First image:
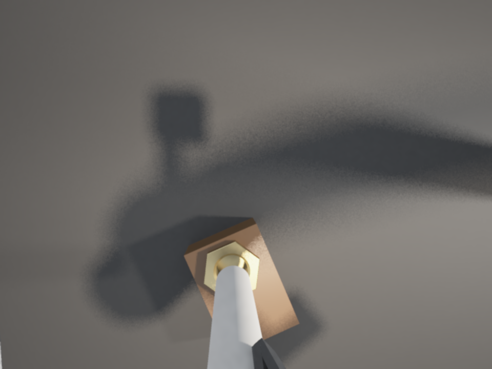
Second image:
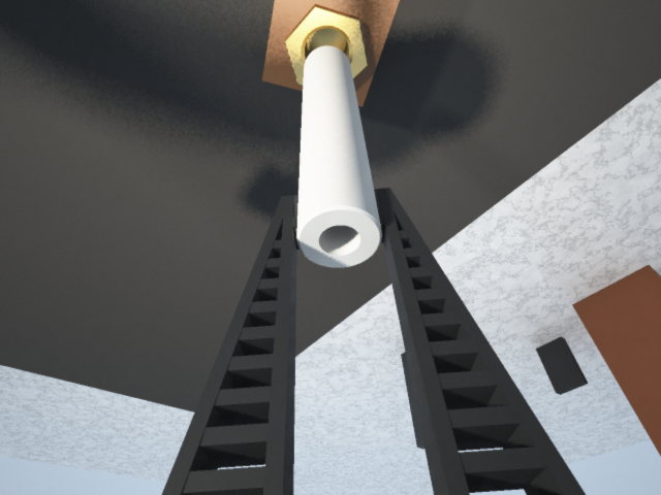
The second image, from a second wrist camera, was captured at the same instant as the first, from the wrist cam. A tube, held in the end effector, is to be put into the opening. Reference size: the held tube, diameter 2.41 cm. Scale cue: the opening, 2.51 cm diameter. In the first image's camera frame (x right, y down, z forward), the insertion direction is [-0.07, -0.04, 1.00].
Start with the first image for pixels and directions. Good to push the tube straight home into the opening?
Yes. It's lined up and straight, so push it straight in.
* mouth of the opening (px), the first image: [232, 271]
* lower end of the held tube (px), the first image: [233, 282]
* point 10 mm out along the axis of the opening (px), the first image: [232, 275]
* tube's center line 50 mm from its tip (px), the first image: [234, 314]
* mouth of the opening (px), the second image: [326, 54]
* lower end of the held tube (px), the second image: [327, 71]
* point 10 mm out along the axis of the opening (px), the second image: [327, 60]
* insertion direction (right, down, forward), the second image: [-0.03, -0.70, 0.71]
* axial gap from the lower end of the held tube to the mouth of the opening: 24.9 mm
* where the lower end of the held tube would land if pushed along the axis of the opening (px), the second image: [326, 54]
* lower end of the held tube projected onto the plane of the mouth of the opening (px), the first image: [232, 271]
